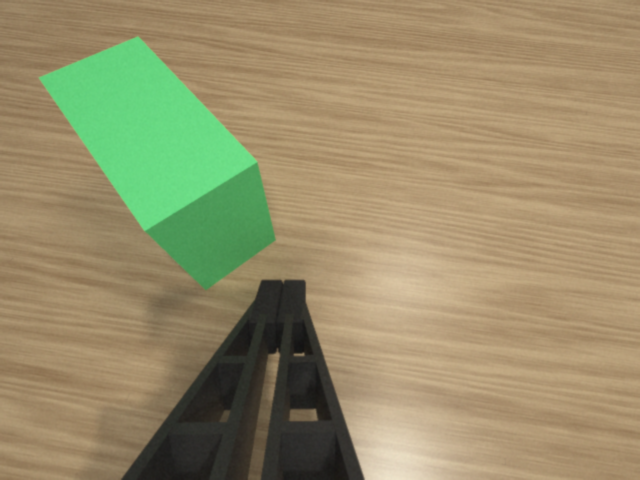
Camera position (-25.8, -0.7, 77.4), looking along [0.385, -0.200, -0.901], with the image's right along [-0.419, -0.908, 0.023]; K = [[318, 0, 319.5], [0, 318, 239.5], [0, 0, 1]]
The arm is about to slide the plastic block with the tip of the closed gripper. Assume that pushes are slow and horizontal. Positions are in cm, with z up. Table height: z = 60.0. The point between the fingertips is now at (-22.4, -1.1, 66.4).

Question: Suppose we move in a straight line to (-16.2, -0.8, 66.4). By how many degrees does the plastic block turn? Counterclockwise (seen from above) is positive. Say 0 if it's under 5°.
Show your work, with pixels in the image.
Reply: The push goes from (283, 293) to (222, 166).
In the image, it goes mostly up.
The center of mass is at (173, 170). Projected to the push's height, it's at (149, 131).
The push's line passes right of the center of mass.
Pushing up, right of the center of mass, turns it counterclockwise.
Answer: 7

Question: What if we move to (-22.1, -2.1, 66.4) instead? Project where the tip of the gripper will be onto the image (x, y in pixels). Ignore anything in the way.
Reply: (304, 275)

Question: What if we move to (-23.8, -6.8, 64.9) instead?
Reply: (424, 278)

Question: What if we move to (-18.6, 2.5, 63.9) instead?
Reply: (179, 265)
